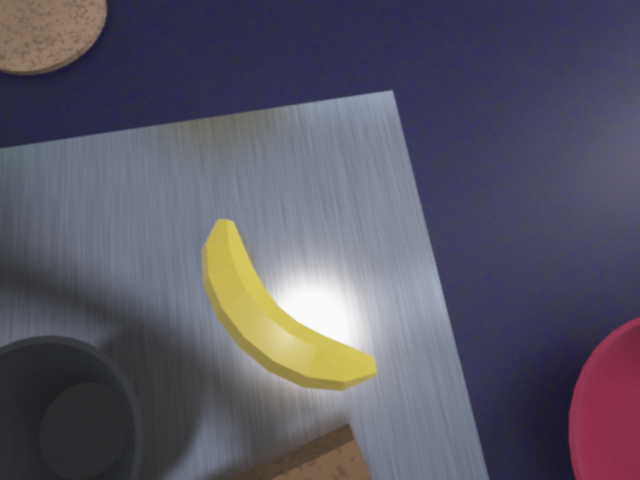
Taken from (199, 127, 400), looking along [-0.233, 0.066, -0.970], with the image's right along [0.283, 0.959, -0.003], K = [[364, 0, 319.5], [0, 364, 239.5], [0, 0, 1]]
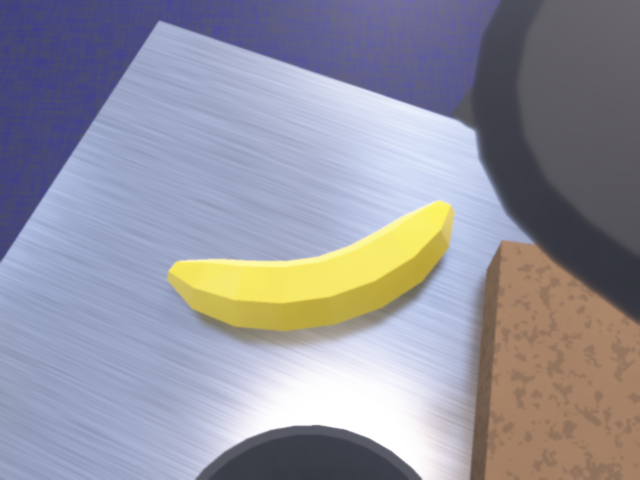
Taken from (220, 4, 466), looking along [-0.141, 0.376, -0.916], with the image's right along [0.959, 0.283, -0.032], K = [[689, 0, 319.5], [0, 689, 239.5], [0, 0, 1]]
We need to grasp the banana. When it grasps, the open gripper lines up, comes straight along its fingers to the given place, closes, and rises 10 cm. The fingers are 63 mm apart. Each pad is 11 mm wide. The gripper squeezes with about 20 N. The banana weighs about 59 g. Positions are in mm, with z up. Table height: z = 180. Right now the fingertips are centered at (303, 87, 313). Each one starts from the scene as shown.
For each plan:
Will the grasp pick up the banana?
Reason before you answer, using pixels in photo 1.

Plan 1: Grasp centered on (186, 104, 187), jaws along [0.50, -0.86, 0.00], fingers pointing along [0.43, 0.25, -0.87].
Open fingertips: (237, 361) and (314, 279)
Their height above the table: 7 mm
Way in: clear.
The fingers overlap it by 26 mm from their tips.
Width at the pads: 31 mm
Once gripped, the pads press on it head-on.
Weight: about 59 g
Center of mass: (267, 317)
The pads can hold that.
Answer: Yes

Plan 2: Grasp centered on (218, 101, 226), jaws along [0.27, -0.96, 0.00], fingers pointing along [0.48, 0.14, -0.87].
Open fingertips: (216, 429) and (337, 349)
Their height above the table: 46 mm
Way in: clear.
Between the pads: nothing. They close 22 mm short of it.
Answer: No

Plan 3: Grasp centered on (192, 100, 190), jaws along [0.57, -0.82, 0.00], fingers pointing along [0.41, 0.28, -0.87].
Open fingertips: (234, 377) and (307, 287)
Their height above the table: 10 mm
Way in: clear.
The fingers overlap it by 22 mm from their tips.
Width at the pads: 30 mm
Once gripped, the pads press on it head-on.
Weight: about 59 g
Center of mass: (267, 317)
The pads can hold that.
Answer: Yes

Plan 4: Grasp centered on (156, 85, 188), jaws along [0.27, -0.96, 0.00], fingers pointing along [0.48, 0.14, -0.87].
Open fingertips: (183, 307) and (277, 250)
Their height above the table: 8 mm
Way in: clear.
The fingers overlap it by 20 mm from their tips.
Width at the pads: 30 mm
Once gripped, the pads press on it about 5° from head-on.
Weight: about 59 g
Center of mass: (267, 317)
The pads can hold that.
Answer: Yes

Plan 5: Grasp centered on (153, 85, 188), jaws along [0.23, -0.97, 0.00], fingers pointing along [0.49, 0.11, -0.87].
Open fingertips: (181, 300) and (277, 247)
Their height above the table: 8 mm
Way in: clear.
The fingers overlap it by 19 mm from their tips.
Width at the pads: 29 mm
Once gripped, the pads press on it head-on.
Weight: about 59 g
Center of mass: (267, 317)
The pads can hold that.
Answer: Yes
